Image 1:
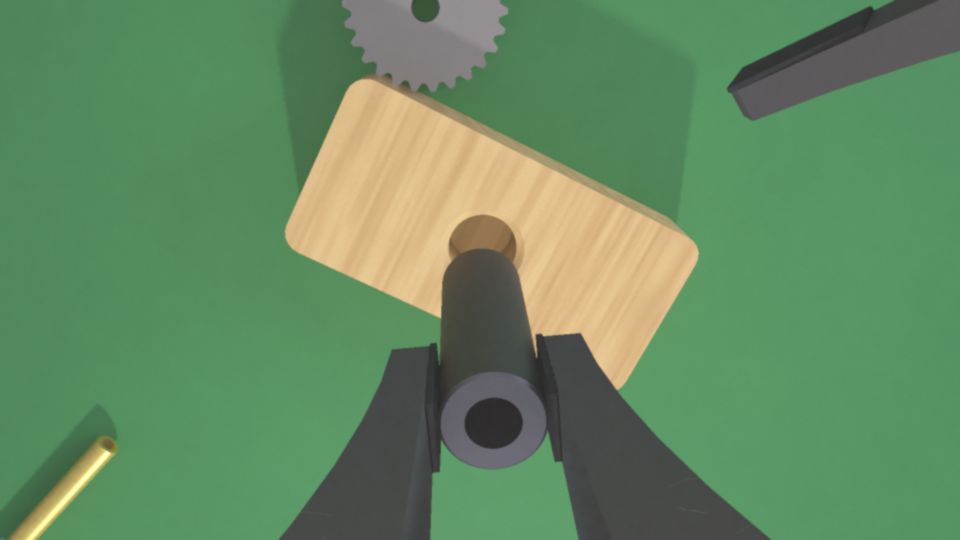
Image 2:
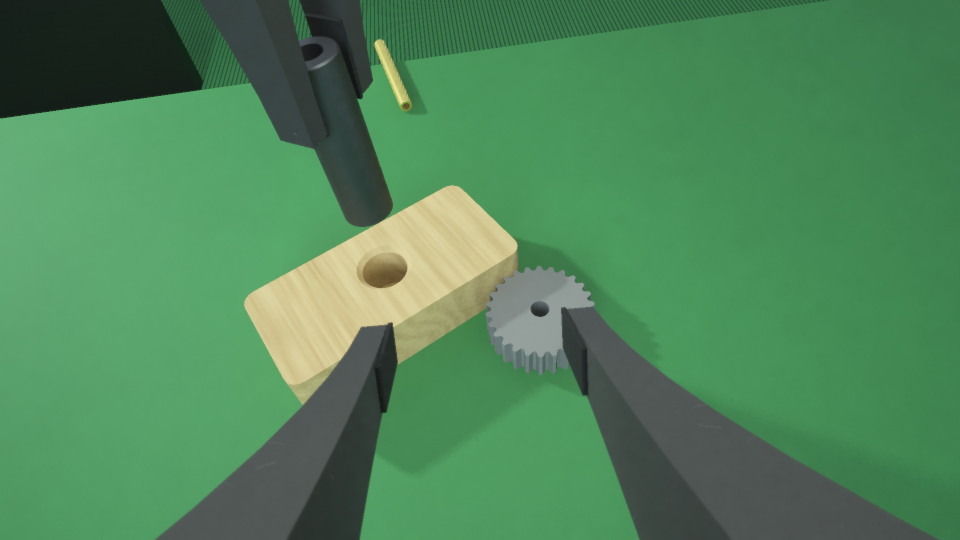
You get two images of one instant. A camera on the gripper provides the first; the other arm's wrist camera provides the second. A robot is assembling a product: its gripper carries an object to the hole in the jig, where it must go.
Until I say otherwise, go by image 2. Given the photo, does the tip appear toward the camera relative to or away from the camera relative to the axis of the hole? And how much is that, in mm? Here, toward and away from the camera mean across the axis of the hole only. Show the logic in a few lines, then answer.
Image 2: tip at (368,208), hole at (384,266)
Image 1: tip at (481,285), hole at (482,249)
Let g be the gap along the axis, d the offset away from image 2's camera, and s the offset to the right in image 2
s ≈ 1.4 mm
In image 2 it looks 21.6 mm out along the axis: 0.65 g + 0.76 d = 21.6
In image 1 it looks -1.2 mm across the axis (right is positive): -0.74 d - 0.67 s = -1.2
Solving: g = 32.8 mm, d = 0.4 mm
So: Away, 0.4 mm

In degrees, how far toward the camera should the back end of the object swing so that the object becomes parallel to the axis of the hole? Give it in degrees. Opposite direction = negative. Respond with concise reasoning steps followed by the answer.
If it were straight, the object would be seen about 46° from end-on
It's seen about 49° from end-on
Its back end leans 49 - 46 = 3° away from the camera, so its tip points toward the camera
So: 3

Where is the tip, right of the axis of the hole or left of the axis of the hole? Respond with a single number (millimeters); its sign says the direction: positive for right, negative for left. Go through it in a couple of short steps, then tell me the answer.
Tip at (368,208), hole at (384,266)
Gap along the axis ≈ 32.7 mm
Pushed straight in, it lands at (387,265)
Its miss has a component of 3.4 px right
Scale that way ≈ 2.51 px/mm
Offset = 3.4 / 2.51 = 1.4 mm
So: 1.4

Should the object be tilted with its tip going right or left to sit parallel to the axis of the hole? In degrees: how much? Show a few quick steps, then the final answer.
Tip at (368,208)
50 mm back along its center line: (321,87)
If it were straight, that would be at (329,89)
The difference has a component of 7.4 px left
At about 3.46 px/mm, that's 7.4 / 3.46 = 2.1 mm
Its back end leans asin(2.1 / 50) = 2° that way, so its tip points right
So: Left, 2 deg
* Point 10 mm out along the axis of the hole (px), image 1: (483,260)
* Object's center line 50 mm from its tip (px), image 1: (490,389)
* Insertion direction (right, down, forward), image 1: [-0.02, -0.29, 0.96]
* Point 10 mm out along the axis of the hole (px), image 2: (378,250)
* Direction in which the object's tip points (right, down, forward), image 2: [0.14, 0.63, 0.76]
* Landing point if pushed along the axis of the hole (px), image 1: (477,247)

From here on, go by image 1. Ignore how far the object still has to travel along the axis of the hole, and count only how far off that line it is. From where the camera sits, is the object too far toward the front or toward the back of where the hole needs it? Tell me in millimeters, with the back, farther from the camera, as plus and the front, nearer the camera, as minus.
-0.7 mm

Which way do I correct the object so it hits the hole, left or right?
right
